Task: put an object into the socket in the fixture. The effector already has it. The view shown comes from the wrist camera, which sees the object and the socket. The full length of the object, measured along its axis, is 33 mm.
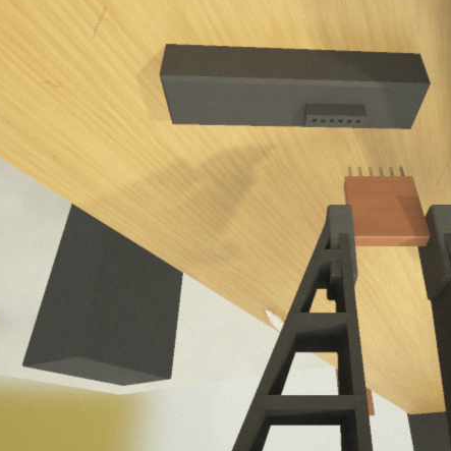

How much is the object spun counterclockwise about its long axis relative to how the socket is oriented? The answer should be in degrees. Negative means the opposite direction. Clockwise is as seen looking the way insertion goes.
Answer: 4

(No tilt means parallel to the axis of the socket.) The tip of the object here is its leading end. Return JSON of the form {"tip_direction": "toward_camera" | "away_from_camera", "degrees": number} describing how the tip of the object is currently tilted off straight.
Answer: {"tip_direction": "away_from_camera", "degrees": 10}

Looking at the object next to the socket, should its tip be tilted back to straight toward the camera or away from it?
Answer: Its tip should be tilted back toward the camera.

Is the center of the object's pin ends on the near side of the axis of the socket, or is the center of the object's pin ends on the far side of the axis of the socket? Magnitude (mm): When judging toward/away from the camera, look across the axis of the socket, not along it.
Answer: 4.2 mm to the near side

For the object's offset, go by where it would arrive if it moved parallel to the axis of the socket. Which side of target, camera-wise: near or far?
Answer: Near.
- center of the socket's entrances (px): (335, 121)
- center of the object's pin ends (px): (374, 167)
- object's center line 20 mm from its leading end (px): (383, 209)
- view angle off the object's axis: 41°
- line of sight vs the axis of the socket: 44°
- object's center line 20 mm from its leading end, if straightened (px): (384, 216)
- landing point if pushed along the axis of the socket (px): (362, 107)
